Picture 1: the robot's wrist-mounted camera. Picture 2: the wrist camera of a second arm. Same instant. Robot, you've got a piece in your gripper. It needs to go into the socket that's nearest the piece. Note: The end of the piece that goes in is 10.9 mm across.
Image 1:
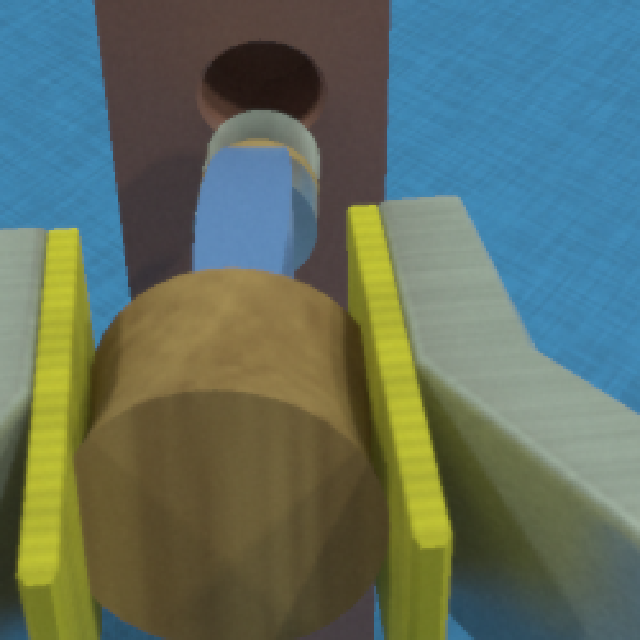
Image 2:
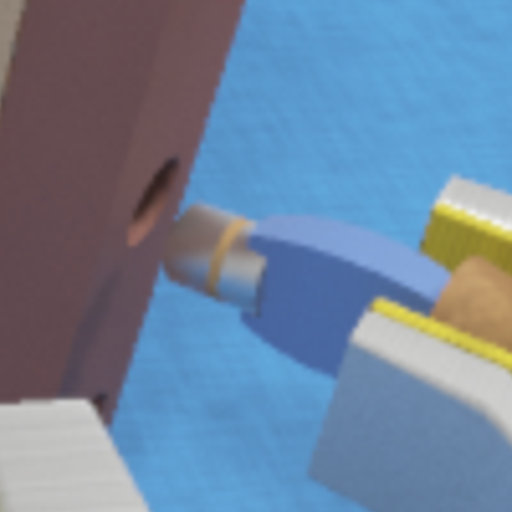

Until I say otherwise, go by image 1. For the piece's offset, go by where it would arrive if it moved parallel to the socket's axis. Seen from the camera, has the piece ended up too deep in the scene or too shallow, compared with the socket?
Too deep

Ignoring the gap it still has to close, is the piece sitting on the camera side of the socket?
No

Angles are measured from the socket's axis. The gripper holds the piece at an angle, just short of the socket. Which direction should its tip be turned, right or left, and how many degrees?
Left, 4.0 degrees

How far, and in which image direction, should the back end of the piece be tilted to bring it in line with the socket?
4.0° to the right

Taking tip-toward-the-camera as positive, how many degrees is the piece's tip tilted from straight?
-11.7 degrees

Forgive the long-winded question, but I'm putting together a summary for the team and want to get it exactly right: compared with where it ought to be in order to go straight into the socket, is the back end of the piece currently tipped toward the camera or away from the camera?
Toward
